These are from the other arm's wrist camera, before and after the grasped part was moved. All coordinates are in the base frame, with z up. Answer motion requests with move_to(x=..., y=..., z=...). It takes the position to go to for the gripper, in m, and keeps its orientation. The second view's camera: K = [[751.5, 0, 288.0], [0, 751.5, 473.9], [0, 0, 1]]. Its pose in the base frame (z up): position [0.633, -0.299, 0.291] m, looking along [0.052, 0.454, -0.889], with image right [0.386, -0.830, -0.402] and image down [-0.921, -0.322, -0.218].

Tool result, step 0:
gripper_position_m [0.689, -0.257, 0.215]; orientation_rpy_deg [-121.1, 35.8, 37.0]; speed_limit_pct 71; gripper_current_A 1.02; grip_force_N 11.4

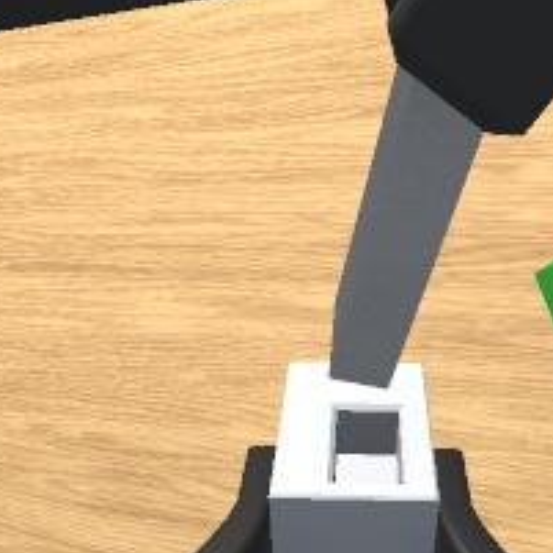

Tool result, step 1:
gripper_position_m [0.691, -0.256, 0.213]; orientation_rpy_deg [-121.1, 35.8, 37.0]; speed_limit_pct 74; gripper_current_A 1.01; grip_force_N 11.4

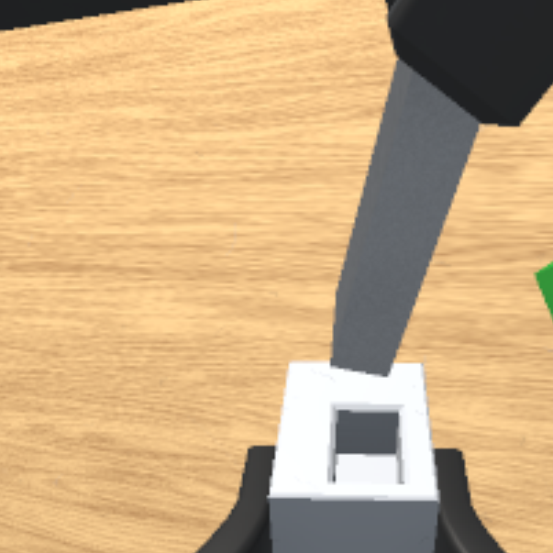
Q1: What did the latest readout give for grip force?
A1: 11.4 N
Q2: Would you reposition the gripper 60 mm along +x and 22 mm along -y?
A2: move_to(x=0.751, y=-0.278, z=0.213)
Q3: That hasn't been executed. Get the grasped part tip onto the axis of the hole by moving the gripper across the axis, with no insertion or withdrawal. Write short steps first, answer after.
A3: Now at [0.691, -0.256, 0.213]
Move by [0.000, -0.002, 0.000]
x: 0.691 + 0.000 = 0.691
y: -0.256 - 0.002 = -0.258
z: 0.213 + 0.000 = 0.213
Answer: move_to(x=0.691, y=-0.258, z=0.213)
